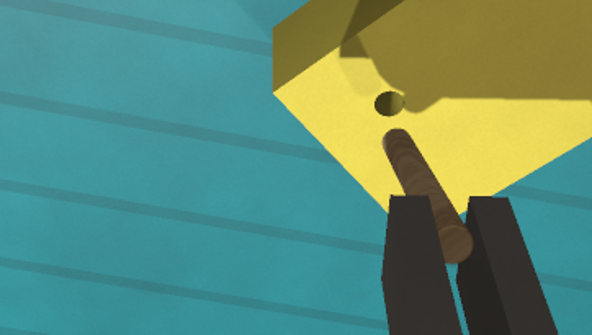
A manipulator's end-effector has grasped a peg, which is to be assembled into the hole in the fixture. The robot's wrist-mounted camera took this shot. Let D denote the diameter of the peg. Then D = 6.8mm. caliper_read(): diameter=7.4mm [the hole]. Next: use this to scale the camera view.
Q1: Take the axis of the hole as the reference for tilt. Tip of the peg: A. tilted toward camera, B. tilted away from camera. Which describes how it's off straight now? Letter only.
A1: B
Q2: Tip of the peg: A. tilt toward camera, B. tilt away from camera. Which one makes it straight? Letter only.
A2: A
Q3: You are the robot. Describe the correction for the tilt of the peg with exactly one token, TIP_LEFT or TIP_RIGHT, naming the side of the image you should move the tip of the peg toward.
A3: TIP_RIGHT
